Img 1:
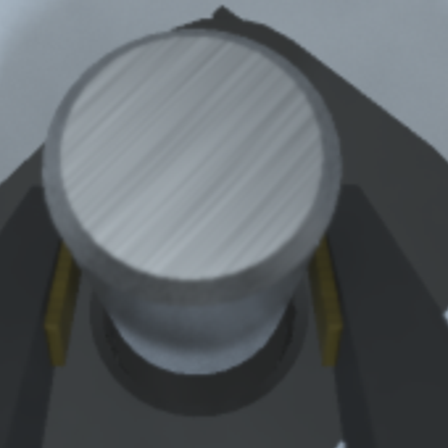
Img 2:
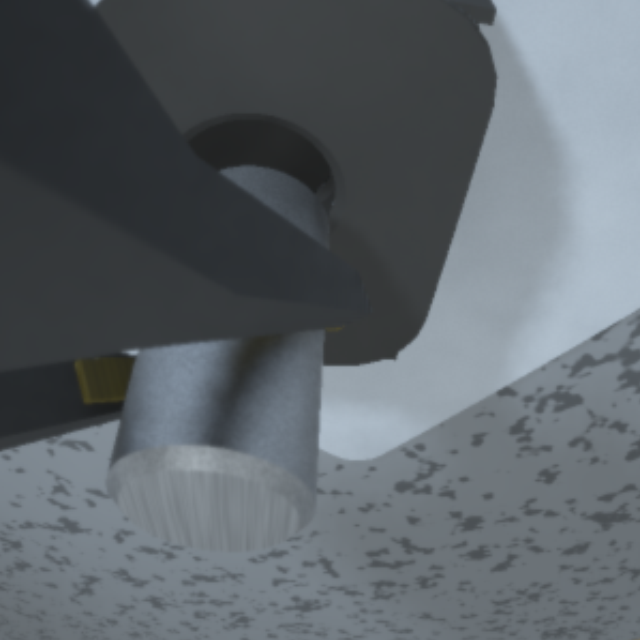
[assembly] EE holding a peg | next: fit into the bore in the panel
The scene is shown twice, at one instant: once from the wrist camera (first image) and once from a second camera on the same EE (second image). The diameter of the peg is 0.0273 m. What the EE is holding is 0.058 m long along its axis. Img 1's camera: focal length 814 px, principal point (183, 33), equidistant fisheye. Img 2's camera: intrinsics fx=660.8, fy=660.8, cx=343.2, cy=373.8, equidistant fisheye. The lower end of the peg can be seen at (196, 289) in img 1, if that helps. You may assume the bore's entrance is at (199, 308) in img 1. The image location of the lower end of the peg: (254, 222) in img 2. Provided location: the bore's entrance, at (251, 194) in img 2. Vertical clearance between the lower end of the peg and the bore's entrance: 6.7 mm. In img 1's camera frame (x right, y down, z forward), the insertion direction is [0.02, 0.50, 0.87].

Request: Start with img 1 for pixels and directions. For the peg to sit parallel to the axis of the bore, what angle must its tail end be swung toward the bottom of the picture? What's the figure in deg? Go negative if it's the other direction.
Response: 0
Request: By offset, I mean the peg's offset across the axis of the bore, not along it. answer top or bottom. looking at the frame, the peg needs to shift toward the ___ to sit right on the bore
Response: bottom
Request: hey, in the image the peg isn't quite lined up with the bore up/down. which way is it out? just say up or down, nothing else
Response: up
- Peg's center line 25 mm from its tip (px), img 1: (195, 247)
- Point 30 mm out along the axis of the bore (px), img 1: (197, 265)
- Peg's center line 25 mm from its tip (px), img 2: (237, 322)
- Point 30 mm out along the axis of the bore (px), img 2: (228, 308)
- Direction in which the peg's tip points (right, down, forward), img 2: [0.02, -0.78, 0.62]
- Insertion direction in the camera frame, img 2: [0.02, -0.78, 0.62]
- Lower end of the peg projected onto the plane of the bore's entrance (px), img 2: (258, 200)
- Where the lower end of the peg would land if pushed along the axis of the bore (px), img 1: (196, 297)
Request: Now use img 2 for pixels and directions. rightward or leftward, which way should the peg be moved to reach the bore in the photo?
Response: leftward
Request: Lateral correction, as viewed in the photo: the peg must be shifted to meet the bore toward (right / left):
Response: Left
